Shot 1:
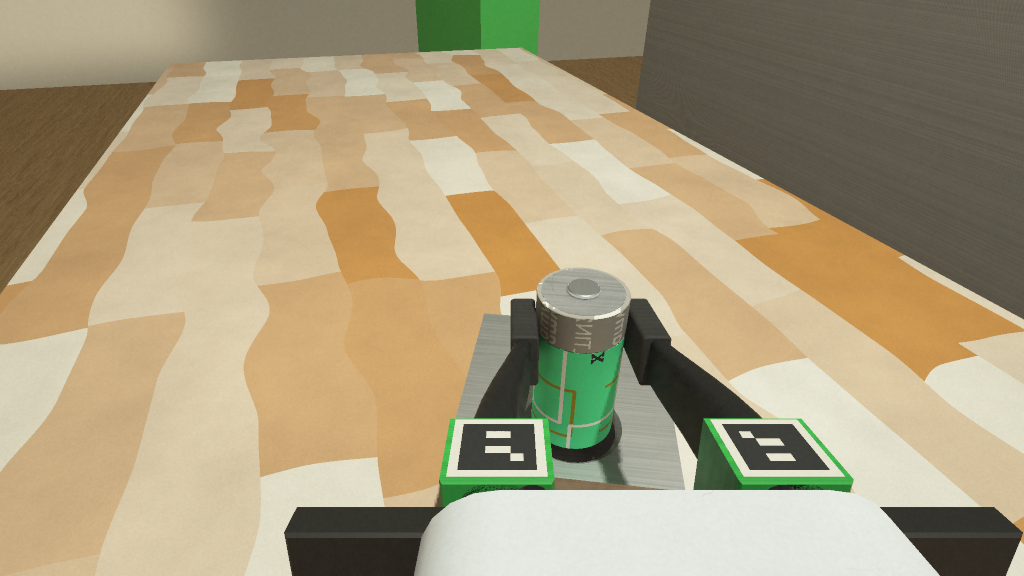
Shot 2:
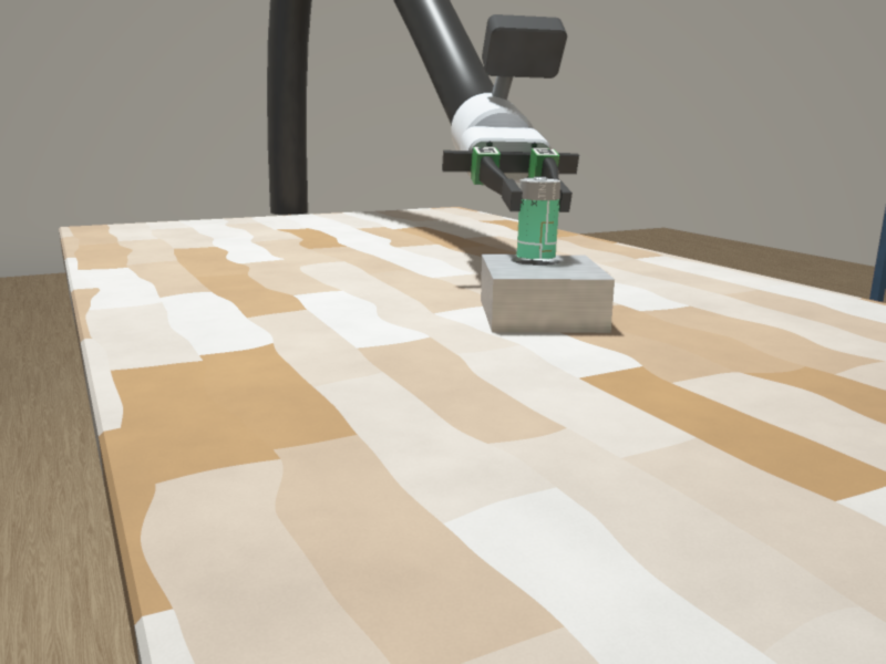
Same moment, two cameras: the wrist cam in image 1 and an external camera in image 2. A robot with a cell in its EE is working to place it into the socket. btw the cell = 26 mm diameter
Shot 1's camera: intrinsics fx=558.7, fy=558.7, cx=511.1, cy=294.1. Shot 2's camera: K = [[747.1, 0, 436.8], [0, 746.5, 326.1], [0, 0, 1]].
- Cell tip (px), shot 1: (571, 418)
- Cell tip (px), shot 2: (536, 256)
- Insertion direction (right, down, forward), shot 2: [-0.01, 0.96, 0.27]
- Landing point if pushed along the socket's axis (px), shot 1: (570, 424)
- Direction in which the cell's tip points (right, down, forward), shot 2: [-0.02, 0.96, 0.27]
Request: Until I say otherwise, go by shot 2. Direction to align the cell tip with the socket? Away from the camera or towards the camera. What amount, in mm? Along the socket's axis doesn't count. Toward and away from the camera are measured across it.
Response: Towards, 0.5 mm
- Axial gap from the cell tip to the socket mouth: 2.9 mm
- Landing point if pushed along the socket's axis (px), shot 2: (535, 260)
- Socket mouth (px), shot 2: (535, 260)
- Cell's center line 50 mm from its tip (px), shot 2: (540, 180)
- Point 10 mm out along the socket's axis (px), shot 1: (574, 401)
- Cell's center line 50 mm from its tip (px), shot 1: (583, 290)
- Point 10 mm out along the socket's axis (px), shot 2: (535, 245)
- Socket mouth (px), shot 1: (572, 423)
